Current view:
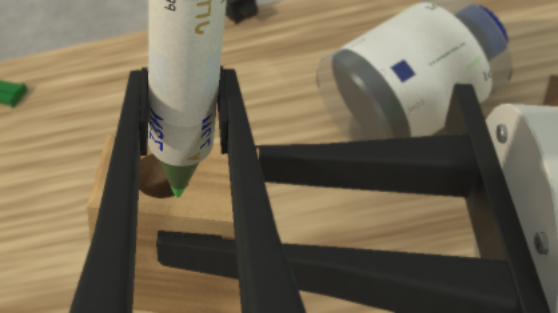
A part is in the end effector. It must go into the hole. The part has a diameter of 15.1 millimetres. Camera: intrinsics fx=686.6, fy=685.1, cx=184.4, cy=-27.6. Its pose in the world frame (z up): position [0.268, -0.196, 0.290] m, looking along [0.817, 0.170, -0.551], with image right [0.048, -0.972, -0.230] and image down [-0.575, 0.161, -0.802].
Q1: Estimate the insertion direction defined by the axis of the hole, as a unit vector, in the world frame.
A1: [-0.03, 0.24, -0.97]
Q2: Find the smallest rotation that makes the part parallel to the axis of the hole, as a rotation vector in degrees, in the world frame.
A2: [-2, 1, 0]
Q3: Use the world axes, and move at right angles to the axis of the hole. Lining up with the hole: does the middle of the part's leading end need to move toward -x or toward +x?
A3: +x
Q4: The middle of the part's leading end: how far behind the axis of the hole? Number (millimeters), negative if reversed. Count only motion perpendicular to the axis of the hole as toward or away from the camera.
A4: -12.8
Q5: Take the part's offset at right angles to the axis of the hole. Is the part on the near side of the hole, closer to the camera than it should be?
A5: Yes
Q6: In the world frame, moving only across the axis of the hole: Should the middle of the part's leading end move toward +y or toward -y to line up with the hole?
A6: +y
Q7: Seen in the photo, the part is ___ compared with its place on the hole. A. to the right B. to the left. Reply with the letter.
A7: A
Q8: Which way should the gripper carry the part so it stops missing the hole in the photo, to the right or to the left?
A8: It should carry it to the left.
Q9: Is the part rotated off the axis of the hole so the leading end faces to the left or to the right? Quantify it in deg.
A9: Left, 2°
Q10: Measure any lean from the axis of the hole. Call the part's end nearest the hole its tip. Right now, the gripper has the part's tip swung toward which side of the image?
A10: Left
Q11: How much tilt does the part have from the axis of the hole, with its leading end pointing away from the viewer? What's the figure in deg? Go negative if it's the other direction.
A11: 2
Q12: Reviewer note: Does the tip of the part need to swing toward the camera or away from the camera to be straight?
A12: The tip needs to swing 2° toward the camera.
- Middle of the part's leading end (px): [178, 195]
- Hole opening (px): [162, 174]
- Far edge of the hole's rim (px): [162, 152]
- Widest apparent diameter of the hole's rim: 58 px
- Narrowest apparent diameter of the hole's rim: 46 px
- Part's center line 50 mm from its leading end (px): [185, 40]
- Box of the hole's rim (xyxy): [133, 151, 191, 198]
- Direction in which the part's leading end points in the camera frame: [-0.04, 0.82, 0.57]
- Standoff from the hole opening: 7.5 mm
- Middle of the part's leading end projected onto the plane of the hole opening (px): [177, 214]
